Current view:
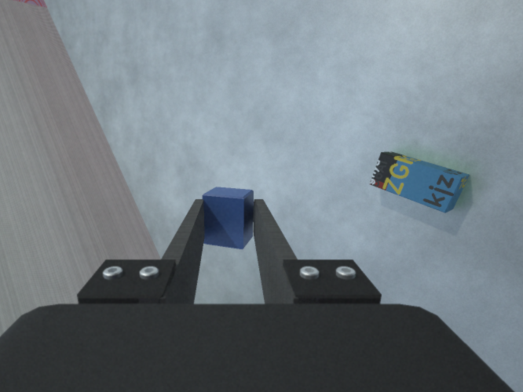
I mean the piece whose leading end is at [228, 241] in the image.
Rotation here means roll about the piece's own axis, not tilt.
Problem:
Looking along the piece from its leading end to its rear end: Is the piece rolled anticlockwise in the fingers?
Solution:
yes
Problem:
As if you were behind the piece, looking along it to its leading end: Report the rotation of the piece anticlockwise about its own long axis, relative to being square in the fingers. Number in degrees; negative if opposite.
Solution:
-20
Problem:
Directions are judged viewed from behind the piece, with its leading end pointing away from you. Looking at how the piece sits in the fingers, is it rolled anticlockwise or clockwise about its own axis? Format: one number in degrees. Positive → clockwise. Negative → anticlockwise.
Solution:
20
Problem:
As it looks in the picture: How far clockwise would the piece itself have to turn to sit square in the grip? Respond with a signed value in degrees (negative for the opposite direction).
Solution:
-20
